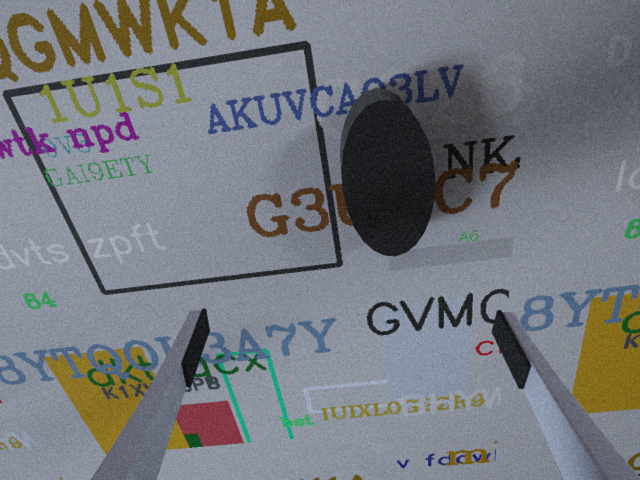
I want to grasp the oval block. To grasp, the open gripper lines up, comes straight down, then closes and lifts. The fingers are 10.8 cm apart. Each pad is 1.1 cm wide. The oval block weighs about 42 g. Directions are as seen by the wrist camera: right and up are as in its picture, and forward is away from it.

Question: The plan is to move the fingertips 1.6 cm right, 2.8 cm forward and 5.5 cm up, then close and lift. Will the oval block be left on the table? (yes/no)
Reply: no

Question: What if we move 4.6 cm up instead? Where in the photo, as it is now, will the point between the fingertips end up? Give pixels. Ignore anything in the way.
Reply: (350, 199)

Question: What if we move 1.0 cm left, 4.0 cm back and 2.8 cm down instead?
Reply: (324, 445)

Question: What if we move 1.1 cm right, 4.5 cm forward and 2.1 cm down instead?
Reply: (366, 347)

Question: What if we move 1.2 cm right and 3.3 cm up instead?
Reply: (381, 234)
